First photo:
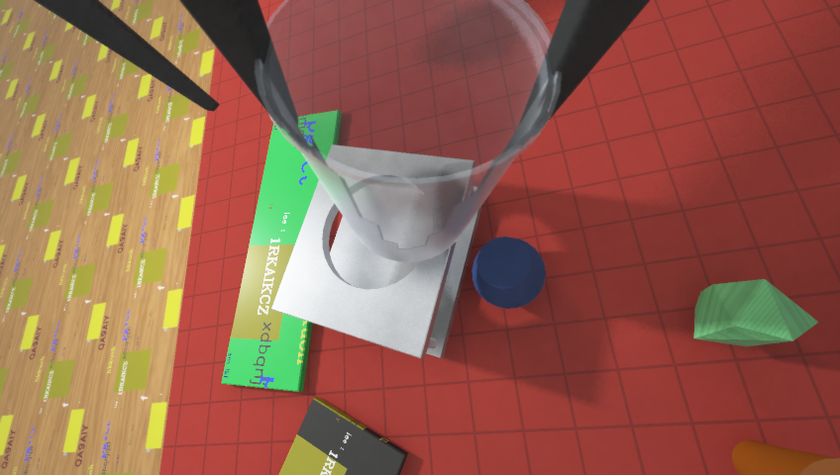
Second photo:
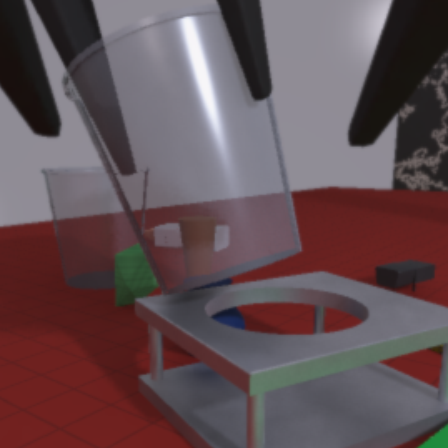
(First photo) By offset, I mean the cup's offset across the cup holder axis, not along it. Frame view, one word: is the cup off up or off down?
up
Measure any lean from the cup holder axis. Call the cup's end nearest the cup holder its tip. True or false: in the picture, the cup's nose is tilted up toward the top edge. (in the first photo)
False
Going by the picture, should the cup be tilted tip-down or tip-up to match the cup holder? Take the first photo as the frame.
tip-up
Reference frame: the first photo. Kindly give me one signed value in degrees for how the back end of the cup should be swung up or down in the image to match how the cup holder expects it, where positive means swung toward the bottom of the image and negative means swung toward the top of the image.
+5°
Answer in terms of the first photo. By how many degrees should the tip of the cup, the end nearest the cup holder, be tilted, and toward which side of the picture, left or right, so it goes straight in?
20° to the right
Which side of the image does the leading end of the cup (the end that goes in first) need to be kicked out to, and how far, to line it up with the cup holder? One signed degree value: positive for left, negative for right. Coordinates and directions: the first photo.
-20°
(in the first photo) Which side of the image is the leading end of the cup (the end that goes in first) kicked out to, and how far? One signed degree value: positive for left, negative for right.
20°
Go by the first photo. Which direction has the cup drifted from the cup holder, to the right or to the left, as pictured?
It has drifted to the right.
